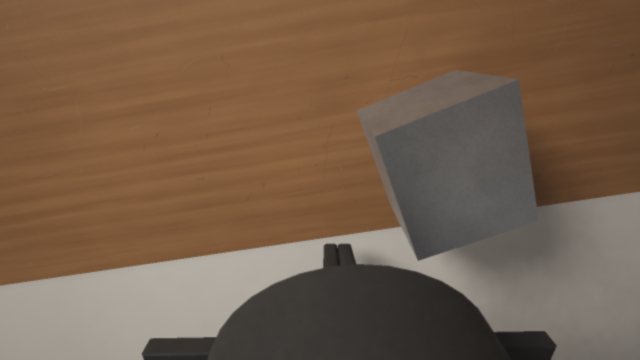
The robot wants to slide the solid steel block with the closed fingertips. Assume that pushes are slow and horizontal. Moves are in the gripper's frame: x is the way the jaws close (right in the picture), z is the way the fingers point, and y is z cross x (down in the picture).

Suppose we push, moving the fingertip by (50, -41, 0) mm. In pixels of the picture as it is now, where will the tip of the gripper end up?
(456, 165)

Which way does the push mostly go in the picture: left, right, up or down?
right

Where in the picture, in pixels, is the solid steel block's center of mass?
(437, 159)

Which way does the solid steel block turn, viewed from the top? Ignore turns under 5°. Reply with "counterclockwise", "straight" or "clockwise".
counterclockwise

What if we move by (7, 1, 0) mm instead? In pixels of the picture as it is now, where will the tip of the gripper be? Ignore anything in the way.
(351, 249)

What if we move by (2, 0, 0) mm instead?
(341, 247)
